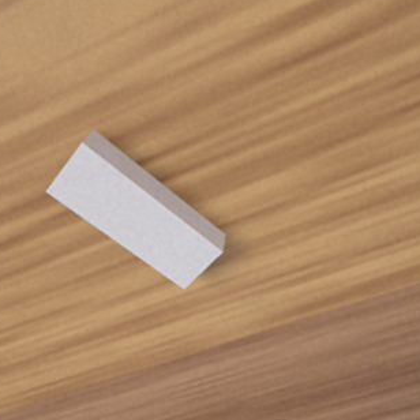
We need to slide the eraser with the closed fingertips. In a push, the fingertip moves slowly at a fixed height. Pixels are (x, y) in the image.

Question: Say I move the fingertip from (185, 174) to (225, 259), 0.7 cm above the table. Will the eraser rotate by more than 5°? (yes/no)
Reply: yes
